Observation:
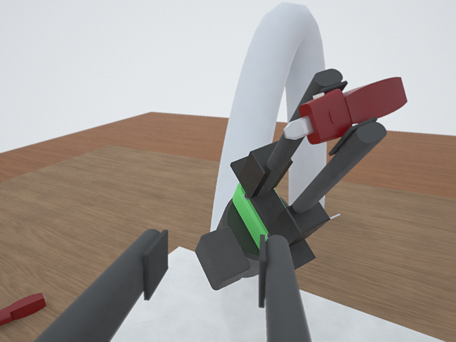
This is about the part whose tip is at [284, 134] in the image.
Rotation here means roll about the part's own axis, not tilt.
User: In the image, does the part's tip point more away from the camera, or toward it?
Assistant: Toward
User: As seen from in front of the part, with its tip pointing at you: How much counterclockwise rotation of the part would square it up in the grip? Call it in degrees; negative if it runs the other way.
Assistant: 29
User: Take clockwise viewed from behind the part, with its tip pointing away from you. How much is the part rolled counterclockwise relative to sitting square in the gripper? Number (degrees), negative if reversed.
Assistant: 29
